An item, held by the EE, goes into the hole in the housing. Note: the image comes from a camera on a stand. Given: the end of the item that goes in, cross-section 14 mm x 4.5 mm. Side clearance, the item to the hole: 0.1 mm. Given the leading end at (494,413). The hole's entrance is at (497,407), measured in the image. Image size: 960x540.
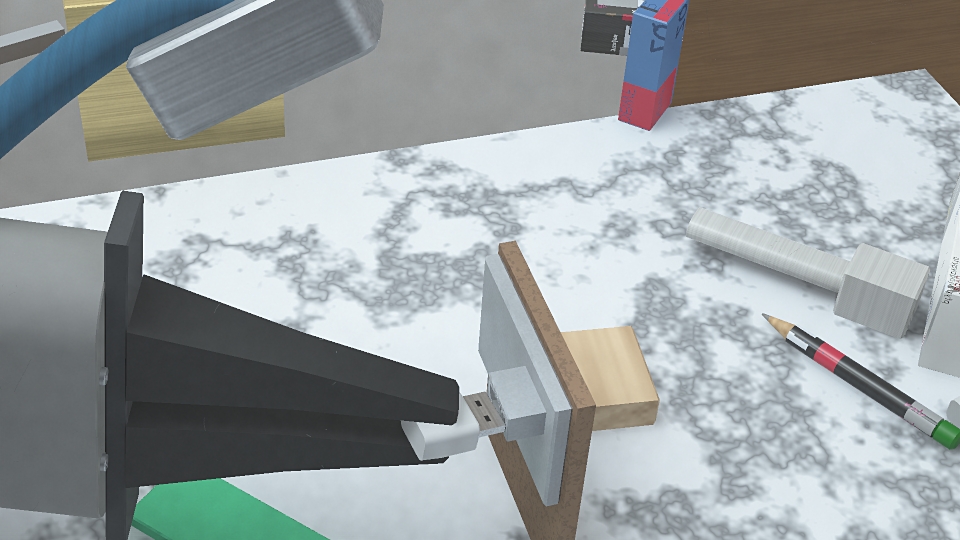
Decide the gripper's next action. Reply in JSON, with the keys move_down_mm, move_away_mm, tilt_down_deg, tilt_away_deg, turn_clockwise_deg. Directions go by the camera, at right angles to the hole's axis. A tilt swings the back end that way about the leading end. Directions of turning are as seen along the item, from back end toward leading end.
{"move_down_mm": -1.7, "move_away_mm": 0.7, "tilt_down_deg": -2, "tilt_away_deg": 10, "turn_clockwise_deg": 0}

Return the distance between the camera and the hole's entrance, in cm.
42.6 cm

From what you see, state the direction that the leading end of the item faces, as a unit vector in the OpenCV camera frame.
[0.89, -0.16, 0.42]

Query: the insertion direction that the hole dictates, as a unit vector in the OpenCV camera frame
[0.95, -0.16, 0.26]

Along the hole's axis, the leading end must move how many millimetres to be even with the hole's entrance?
1.2 mm

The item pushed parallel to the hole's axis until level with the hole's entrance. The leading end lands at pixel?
(498,412)
